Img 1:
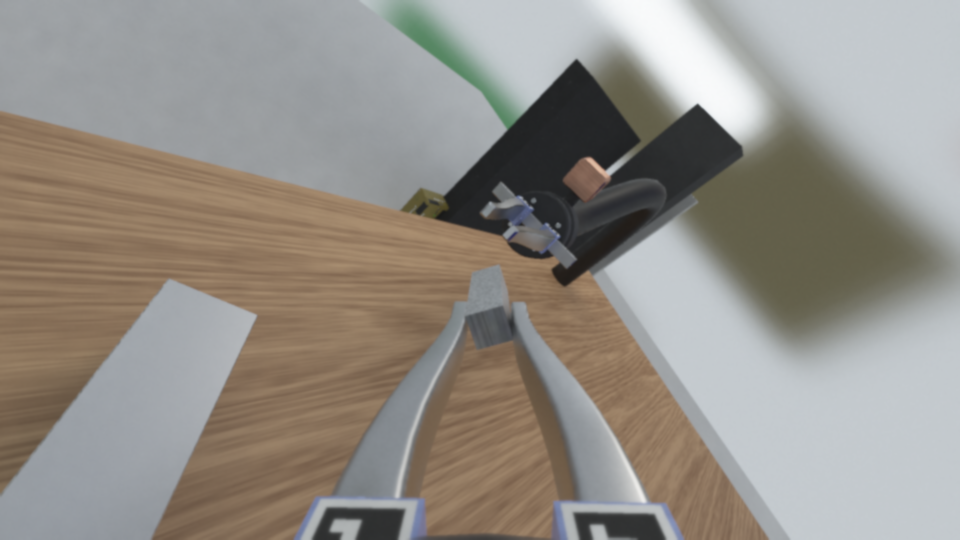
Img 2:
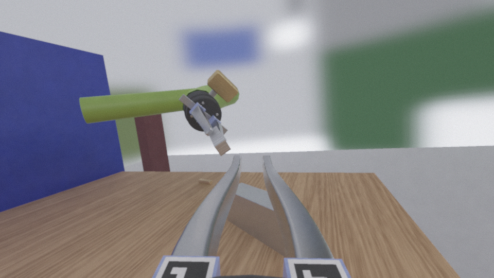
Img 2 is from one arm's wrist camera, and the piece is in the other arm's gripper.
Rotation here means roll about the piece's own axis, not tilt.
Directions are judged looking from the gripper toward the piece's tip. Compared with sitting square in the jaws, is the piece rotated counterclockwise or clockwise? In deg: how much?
17° counterclockwise
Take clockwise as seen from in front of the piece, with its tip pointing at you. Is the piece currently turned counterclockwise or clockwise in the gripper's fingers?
clockwise
